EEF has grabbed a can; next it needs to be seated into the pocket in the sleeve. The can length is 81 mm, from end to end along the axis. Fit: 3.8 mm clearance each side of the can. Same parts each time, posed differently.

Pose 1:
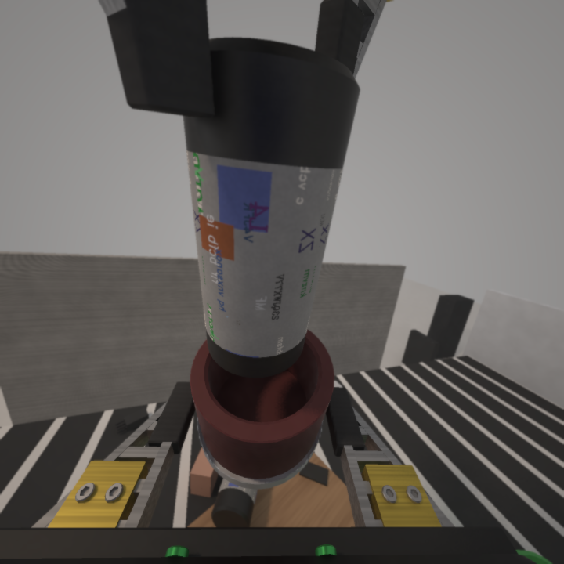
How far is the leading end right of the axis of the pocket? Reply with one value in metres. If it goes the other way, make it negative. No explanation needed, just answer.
-0.004
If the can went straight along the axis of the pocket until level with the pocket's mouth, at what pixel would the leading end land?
(256, 354)
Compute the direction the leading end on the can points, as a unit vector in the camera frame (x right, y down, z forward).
[-0.10, 0.85, 0.52]

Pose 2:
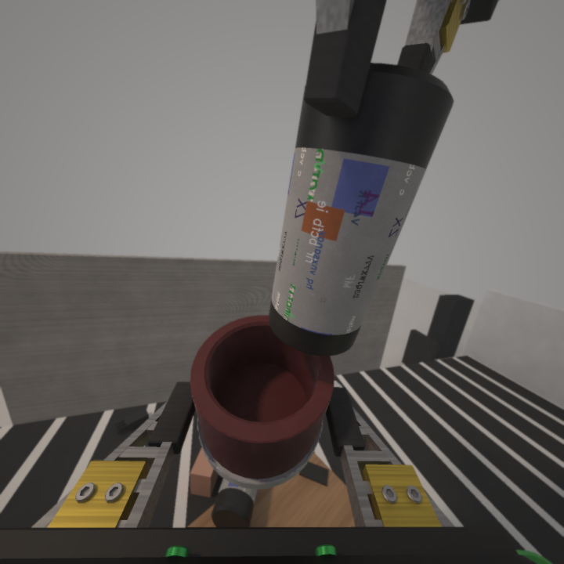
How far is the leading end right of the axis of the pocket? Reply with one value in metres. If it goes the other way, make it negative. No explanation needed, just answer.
0.017
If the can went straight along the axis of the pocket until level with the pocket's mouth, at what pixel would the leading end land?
(307, 343)
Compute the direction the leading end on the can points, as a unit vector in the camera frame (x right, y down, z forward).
[-0.15, 0.87, 0.47]

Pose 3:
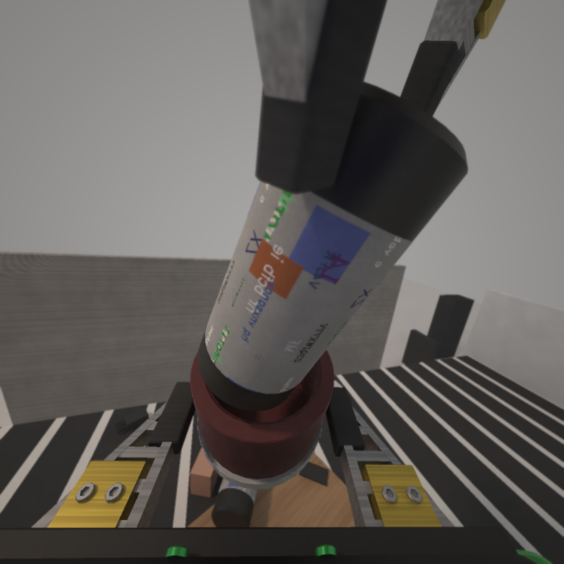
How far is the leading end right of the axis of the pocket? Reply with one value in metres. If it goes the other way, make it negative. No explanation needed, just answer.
-0.006
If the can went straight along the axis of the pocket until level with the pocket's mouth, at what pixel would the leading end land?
(248, 372)
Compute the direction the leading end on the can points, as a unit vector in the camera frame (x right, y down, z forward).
[-0.42, 0.78, 0.47]

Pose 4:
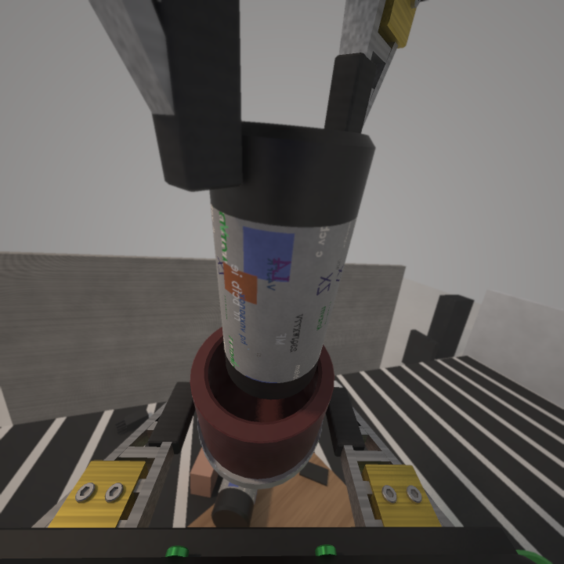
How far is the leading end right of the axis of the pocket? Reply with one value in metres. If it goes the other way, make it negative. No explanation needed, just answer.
0.003
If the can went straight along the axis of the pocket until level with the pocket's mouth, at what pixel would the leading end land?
(271, 358)
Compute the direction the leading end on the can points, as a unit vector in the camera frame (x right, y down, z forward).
[-0.08, 0.83, 0.55]

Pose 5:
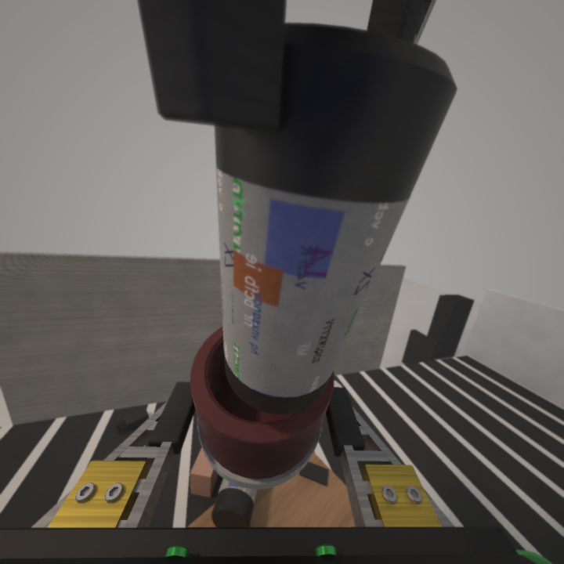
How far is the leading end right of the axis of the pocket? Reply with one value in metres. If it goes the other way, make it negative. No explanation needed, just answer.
0.005
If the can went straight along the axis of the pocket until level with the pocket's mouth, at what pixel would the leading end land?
(275, 376)
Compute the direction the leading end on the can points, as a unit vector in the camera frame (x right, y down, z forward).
[-0.12, 0.81, 0.57]

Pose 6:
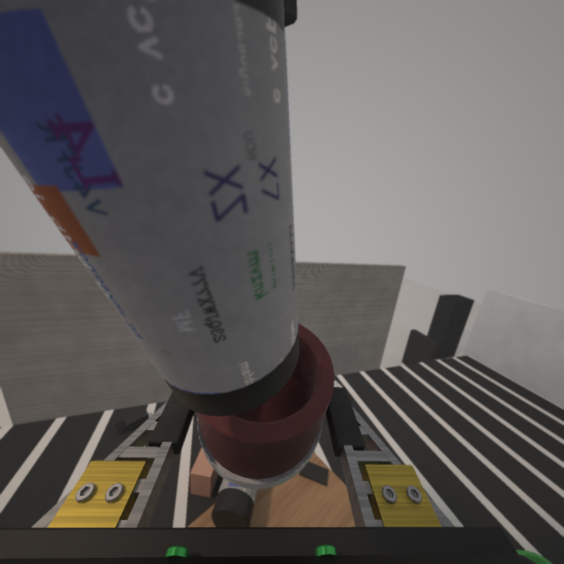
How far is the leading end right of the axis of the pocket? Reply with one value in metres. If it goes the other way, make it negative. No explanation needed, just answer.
-0.010
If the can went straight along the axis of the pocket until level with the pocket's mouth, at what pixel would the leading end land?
(239, 394)
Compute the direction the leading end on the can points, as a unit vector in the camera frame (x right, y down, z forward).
[0.08, 0.81, 0.58]

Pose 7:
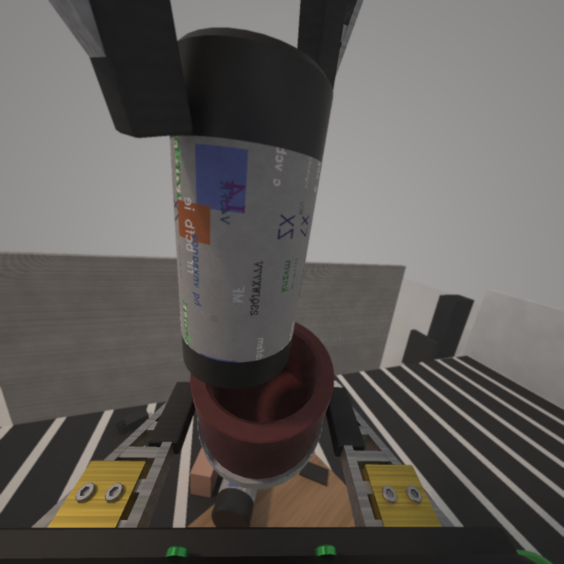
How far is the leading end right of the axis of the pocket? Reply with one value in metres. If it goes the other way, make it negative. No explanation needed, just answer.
-0.010
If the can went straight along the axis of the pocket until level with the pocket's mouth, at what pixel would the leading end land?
(239, 368)
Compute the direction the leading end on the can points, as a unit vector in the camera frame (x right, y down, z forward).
[-0.12, 0.92, 0.38]

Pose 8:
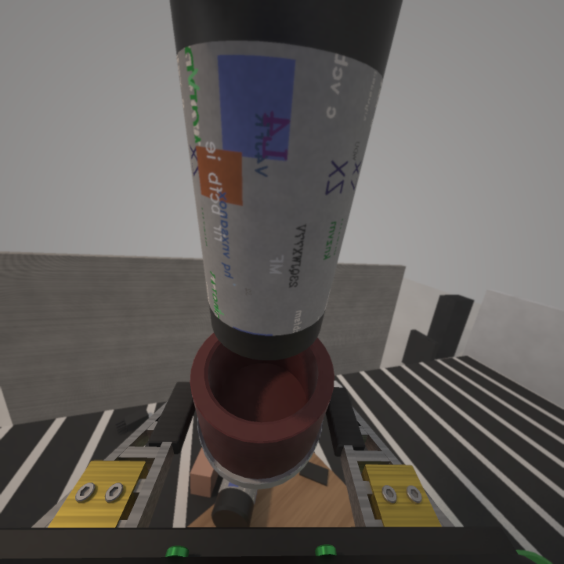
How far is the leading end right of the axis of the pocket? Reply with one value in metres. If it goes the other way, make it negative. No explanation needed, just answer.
0.000
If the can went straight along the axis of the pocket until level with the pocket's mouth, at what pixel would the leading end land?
(264, 361)
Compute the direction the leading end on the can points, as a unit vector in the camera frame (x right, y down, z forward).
[-0.08, 0.83, 0.55]
